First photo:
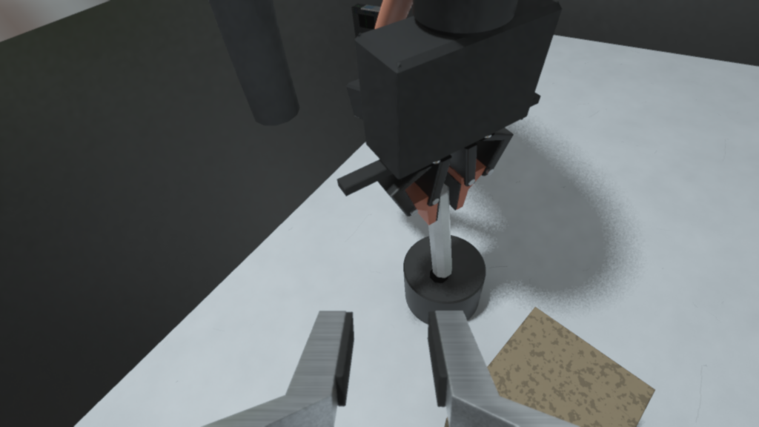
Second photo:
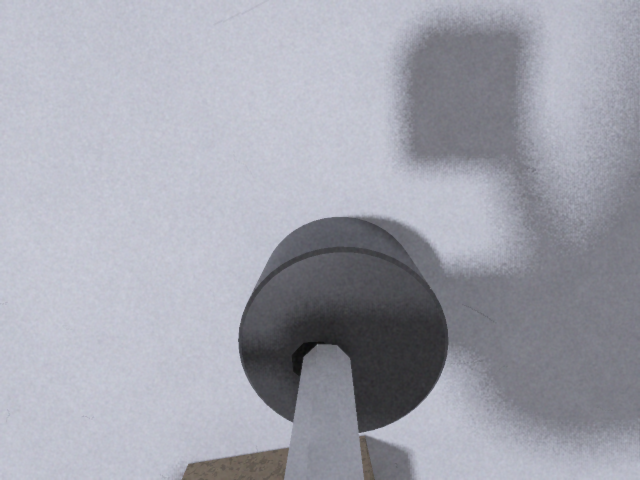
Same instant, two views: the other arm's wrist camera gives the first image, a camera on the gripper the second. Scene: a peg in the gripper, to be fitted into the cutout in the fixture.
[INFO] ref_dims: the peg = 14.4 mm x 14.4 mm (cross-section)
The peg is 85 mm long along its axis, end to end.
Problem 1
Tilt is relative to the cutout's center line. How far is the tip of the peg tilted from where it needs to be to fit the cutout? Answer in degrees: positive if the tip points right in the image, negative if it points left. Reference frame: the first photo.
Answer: +5°
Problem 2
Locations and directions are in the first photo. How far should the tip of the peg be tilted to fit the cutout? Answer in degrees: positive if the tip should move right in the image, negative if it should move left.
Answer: -5°
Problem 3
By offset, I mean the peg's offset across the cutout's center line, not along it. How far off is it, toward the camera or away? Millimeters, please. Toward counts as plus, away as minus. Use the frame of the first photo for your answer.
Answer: -2.9 mm
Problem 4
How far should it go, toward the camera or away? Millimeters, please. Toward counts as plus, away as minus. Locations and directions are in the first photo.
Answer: +2.9 mm
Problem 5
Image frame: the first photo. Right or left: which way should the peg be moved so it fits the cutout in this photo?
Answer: left
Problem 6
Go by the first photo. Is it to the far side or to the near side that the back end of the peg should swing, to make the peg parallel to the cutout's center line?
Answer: near side
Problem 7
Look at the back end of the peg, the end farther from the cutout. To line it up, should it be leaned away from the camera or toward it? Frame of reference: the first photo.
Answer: Toward it
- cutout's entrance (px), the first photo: [439, 275]
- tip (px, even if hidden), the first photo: [442, 270]
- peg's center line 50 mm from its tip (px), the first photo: [439, 227]
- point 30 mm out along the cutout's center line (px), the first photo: [440, 253]
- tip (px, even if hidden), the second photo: [326, 365]
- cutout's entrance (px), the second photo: [315, 362]
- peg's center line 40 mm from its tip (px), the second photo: [324, 450]
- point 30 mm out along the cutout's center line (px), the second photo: [310, 430]
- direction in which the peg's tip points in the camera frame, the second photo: [0.03, -0.15, 0.99]
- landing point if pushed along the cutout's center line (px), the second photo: [326, 361]
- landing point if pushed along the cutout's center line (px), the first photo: [442, 272]
